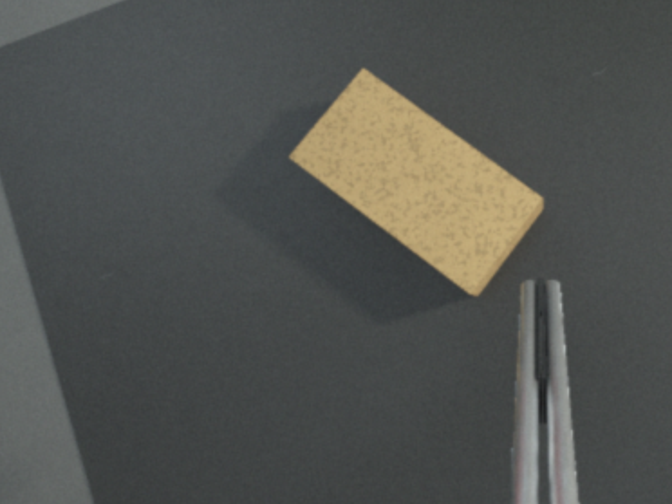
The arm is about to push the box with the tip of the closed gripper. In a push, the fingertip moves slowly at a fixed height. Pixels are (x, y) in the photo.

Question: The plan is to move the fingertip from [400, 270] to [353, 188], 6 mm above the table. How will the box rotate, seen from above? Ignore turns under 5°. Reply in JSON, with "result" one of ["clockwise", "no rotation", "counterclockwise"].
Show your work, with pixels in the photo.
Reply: In the photo, it goes mostly up.
The center of mass is at [421, 184]. Projected to the push's height, it's at [425, 188].
The push's line passes left of the center of mass.
Pushing up, left of the center of mass, turns it clockwise.
Answer: {"result": "clockwise"}
